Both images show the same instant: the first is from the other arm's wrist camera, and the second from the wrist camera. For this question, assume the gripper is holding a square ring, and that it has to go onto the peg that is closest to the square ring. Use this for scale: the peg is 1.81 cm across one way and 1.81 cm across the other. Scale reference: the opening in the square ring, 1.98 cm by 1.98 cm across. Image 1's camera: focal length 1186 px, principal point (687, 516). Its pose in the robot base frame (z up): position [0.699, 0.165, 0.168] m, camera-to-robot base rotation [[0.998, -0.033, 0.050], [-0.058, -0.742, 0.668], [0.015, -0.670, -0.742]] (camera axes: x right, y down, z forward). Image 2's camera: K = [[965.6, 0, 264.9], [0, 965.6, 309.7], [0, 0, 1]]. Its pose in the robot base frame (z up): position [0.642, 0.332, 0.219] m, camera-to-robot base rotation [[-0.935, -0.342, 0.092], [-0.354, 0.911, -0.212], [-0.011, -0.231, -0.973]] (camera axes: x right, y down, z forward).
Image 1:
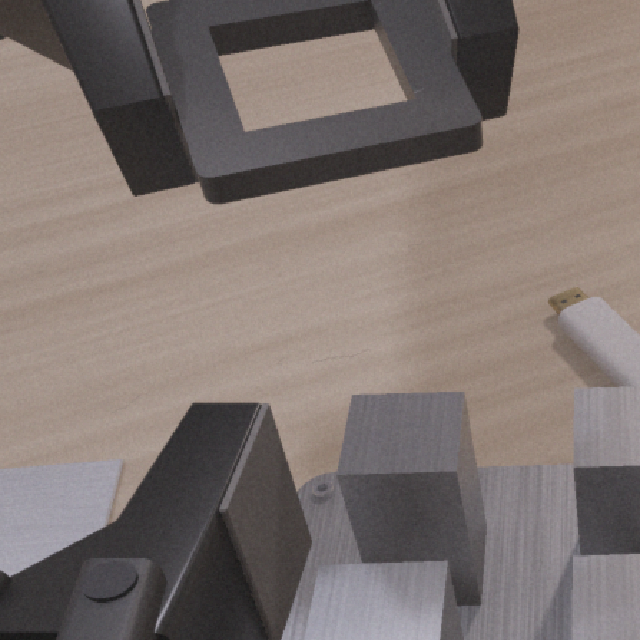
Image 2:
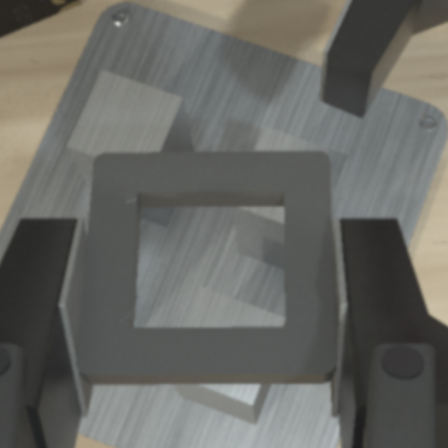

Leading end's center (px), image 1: (316, 91)
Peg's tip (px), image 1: (402, 431)
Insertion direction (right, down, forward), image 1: [-0.02, 0.67, 0.74]
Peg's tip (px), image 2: (225, 344)
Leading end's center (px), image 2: (211, 271)
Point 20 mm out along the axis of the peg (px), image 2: (219, 321)
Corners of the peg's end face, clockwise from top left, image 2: (199, 286), (286, 317), (252, 405), (164, 371)
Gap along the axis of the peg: 56.6 mm
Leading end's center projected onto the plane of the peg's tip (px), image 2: (230, 350)
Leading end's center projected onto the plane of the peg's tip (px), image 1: (394, 428)
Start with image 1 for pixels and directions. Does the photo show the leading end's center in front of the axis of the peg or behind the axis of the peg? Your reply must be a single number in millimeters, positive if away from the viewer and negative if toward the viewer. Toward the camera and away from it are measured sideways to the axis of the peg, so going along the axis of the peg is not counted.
1.1
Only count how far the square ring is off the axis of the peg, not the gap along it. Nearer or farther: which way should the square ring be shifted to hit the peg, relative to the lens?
Nearer
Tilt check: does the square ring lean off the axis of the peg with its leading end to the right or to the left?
Left
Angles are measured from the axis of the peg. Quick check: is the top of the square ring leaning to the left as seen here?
No.
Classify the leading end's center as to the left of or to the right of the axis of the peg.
Left
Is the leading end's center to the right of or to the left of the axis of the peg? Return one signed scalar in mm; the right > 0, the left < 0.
-1.1
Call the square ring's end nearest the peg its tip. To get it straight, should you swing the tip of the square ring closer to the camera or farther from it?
closer
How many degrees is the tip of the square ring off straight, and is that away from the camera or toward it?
10°, away from the camera
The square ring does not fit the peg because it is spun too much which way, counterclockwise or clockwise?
counterclockwise
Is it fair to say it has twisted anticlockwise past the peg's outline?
Yes
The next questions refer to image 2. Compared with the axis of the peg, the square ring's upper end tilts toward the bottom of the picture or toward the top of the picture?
Up
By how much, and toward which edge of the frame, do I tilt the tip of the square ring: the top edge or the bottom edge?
10° toward the top edge
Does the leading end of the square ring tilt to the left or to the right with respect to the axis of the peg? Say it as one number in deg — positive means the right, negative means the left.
0
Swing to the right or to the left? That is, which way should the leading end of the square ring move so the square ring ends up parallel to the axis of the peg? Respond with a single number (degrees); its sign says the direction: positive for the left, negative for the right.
0
